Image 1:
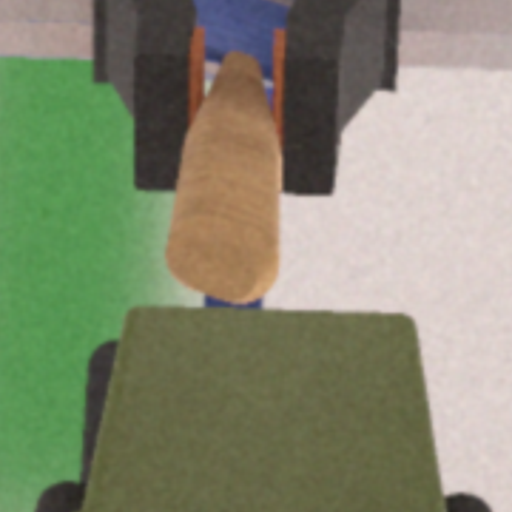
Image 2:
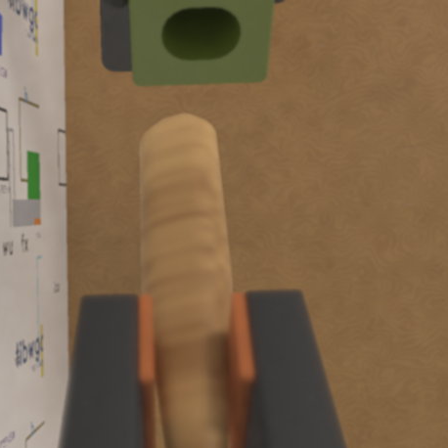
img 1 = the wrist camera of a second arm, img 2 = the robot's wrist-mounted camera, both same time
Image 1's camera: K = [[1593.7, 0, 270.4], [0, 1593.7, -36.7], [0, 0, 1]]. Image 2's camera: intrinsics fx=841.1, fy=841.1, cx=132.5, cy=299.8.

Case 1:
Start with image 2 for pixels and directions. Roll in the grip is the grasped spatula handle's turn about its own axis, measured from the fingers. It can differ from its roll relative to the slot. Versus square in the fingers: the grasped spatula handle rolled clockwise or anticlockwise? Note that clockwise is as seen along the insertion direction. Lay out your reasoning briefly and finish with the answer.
Across its leading end, its midline runs from (155, 135) to (199, 122)
Square in the fingers, that would run from (154, 129) to (199, 128)
So it's rolled about 18° anticlockwise
Answer: Anticlockwise
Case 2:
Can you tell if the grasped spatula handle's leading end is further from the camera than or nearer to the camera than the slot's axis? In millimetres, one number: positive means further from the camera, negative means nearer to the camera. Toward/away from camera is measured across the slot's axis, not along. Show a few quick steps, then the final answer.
Leading end at (177, 128), slot at (201, 34)
Gap along the axis ≈ 29.5 mm
Pushed straight in, it lands at (171, 41)
Its miss has a component of 3.5 px further from the camera
Scale that way ≈ 4.28 px/mm
Offset = 3.5 / 4.28 = 0.8 mm
Answer: 0.8
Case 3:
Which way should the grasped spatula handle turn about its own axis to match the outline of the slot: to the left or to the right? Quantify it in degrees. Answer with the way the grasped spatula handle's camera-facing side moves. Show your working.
Across its leading end, its midline runs from (155, 135) to (199, 122)
Matched to the slot, that would run from (154, 129) to (199, 128)
So it's rolled about 18° to the left
Answer: Right, 18°
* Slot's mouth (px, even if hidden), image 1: (267, 419)
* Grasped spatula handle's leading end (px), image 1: (220, 275)
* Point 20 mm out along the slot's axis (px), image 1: (270, 325)
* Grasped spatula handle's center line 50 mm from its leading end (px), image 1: (235, 125)
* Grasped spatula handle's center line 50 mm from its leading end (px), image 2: (190, 340)
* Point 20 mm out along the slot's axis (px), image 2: (206, 91)
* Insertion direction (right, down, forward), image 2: [0.00, -0.75, 0.66]
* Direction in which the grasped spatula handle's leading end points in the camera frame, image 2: [0.00, -0.75, 0.66]
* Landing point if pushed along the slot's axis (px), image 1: (208, 405)
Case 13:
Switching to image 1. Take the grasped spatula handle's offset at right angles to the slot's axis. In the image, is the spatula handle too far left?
Yes
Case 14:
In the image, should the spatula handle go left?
No
